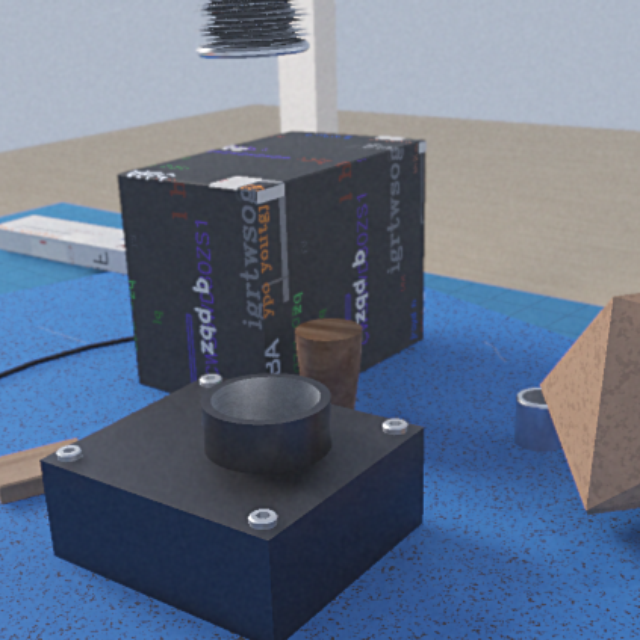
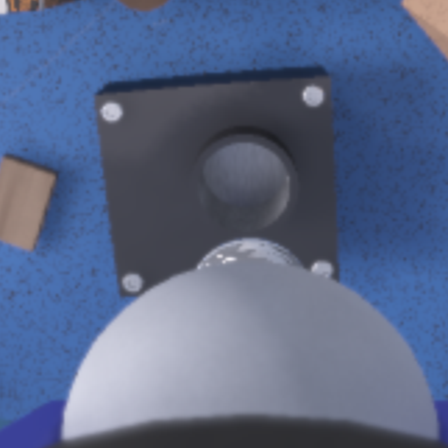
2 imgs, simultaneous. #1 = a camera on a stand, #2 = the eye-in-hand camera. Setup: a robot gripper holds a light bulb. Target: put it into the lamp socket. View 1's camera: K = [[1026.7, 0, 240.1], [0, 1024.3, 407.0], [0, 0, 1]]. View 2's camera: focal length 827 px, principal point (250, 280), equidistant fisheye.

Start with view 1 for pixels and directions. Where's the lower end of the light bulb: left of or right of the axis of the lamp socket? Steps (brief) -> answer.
Leading end at (253, 53), lamp socket at (265, 397)
Gap along the axis ≈ 82.4 mm
Pushed straight in, it lands at (270, 399)
Its miss has a component of 5.2 px right
Scale that way ≈ 3.99 px/mm
Offset = 5.2 / 3.99 = 1.3 mm
=> right
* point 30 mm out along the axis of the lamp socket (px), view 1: (259, 282)
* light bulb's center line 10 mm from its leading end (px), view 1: (250, 4)
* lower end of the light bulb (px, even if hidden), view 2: (250, 294)
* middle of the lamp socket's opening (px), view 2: (244, 187)
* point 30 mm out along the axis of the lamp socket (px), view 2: (243, 218)
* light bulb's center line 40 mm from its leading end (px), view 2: (250, 389)
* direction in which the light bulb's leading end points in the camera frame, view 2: [0.00, -0.36, 0.93]
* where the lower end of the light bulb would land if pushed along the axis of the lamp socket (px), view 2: (250, 188)
